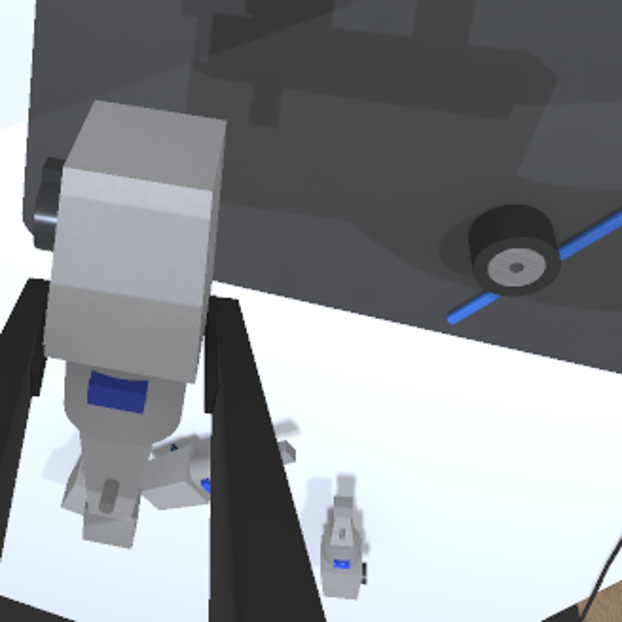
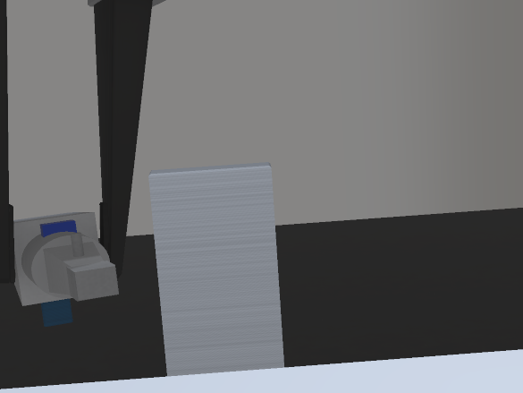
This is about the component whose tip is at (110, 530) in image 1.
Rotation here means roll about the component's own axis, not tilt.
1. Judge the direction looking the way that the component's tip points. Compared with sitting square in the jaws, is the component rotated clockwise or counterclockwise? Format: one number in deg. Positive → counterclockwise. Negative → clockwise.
-7

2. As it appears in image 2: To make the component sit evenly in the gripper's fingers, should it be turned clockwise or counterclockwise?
Clockwise

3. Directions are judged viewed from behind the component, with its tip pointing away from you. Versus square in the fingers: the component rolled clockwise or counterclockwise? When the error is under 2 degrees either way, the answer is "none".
Clockwise

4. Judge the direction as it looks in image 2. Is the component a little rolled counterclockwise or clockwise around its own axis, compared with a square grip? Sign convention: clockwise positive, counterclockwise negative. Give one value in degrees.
-7
